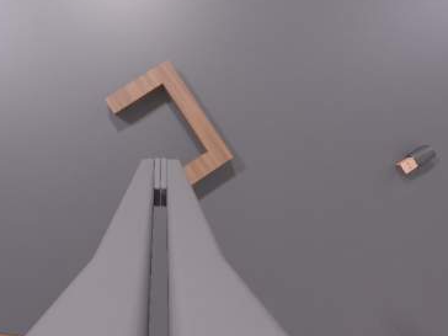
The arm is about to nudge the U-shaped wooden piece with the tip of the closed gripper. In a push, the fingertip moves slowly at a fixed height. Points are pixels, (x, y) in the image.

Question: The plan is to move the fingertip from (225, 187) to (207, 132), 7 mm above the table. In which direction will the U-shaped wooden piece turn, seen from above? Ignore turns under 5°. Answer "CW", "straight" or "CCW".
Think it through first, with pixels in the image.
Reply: In the image, it goes mostly up.
The center of mass is at (176, 123).
The push's line passes right of the center of mass.
Pushing up, right of the center of mass, turns it counterclockwise.
Answer: CCW
